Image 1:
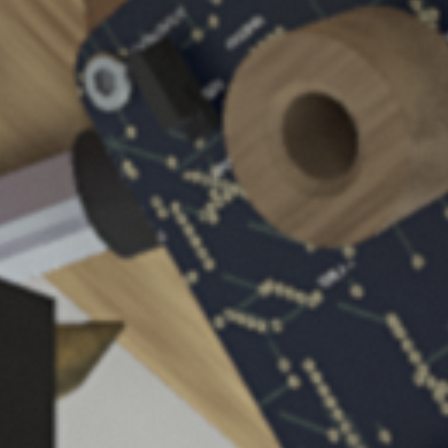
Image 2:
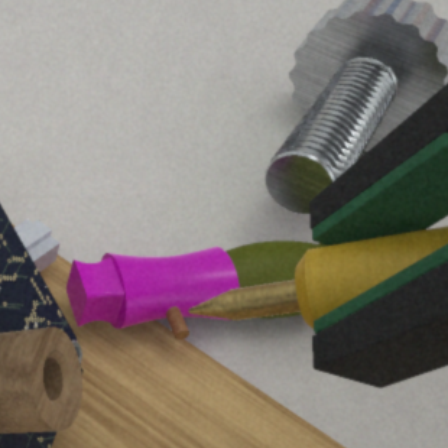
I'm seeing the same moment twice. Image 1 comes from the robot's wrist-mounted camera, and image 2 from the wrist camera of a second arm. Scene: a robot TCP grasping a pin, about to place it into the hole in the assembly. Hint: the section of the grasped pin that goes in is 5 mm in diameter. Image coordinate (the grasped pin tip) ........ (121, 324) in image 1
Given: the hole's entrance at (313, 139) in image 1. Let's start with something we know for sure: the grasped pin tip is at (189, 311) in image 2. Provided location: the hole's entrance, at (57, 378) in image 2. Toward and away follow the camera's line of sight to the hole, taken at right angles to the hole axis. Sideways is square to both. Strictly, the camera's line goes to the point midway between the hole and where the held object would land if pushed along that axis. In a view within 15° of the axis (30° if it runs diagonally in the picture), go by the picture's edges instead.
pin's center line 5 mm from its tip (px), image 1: (81, 346)
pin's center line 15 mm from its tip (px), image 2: (280, 298)
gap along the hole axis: 25.1 mm
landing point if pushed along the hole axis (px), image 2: (58, 326)
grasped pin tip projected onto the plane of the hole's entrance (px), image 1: (284, 237)
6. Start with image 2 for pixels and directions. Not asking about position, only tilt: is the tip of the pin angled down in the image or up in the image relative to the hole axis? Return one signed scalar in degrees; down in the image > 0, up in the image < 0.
2
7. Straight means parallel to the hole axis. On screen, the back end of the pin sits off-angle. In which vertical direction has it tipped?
Up
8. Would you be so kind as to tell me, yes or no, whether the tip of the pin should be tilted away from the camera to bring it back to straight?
Yes
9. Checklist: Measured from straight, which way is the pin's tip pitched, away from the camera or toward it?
The tip is pitched 2° toward the camera.
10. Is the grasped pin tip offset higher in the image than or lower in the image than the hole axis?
higher
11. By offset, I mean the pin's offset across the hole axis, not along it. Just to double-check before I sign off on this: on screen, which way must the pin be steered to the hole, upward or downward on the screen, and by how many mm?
Downward, 9.2 mm
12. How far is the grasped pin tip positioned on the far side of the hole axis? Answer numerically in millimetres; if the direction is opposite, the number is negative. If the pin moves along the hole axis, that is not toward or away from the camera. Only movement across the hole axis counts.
2.3
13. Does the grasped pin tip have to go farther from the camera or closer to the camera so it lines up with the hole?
closer
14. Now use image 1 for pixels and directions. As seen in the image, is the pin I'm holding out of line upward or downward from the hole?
downward
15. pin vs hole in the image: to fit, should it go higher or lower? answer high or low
high
